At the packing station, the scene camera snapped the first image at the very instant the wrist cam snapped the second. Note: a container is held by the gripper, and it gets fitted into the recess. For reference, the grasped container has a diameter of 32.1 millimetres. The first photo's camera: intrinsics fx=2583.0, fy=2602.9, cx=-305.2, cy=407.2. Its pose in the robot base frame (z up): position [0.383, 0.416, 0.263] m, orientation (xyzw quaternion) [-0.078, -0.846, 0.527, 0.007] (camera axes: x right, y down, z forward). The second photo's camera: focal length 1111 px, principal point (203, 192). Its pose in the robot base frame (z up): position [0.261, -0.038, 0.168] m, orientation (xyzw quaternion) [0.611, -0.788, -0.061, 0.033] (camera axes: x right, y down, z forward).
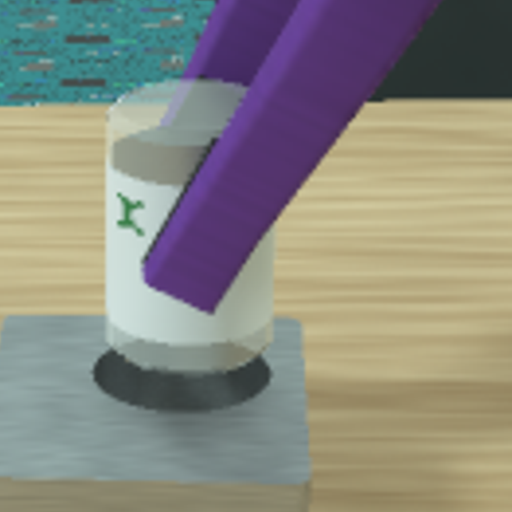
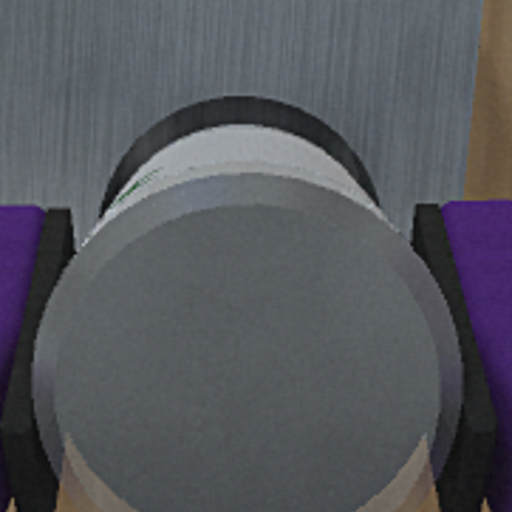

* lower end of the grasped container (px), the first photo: (188, 343)
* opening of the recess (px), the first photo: (181, 372)
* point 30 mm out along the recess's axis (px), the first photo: (183, 232)
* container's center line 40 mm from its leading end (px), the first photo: (191, 153)
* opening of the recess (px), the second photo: (240, 239)
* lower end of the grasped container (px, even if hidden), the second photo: (241, 260)
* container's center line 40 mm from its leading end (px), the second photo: (245, 356)
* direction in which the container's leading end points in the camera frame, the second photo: [0.03, -0.14, 0.99]
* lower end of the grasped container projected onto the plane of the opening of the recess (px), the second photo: (240, 250)
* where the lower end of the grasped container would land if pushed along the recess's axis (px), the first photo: (188, 372)
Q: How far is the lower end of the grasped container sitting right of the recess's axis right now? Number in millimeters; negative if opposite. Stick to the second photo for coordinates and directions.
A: 0.1
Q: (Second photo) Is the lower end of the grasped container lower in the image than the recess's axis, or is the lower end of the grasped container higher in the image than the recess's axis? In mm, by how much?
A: lower, 1.4 mm
